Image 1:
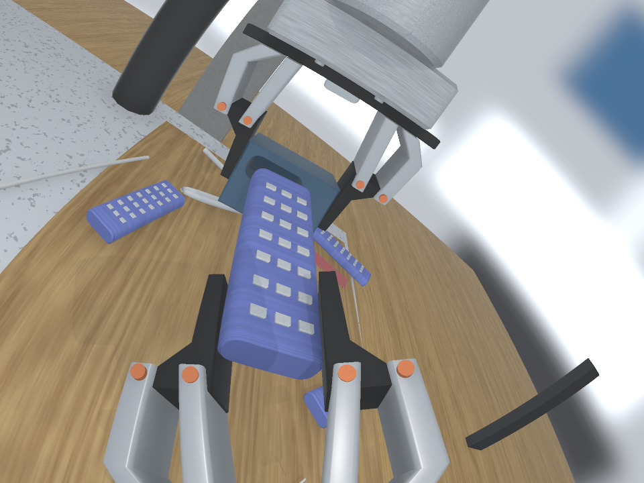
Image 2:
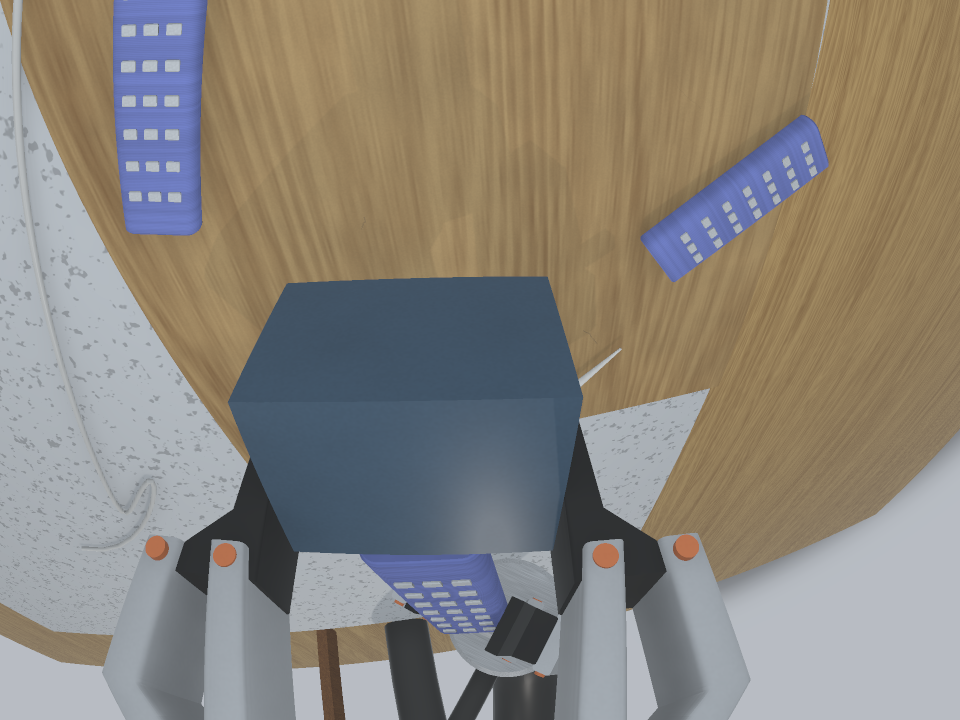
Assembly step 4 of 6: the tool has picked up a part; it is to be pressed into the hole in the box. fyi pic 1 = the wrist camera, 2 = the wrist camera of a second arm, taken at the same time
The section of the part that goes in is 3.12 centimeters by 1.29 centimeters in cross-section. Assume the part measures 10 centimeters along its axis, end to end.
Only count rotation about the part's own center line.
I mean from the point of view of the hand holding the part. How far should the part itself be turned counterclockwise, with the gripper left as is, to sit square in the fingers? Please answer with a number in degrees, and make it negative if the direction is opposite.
31
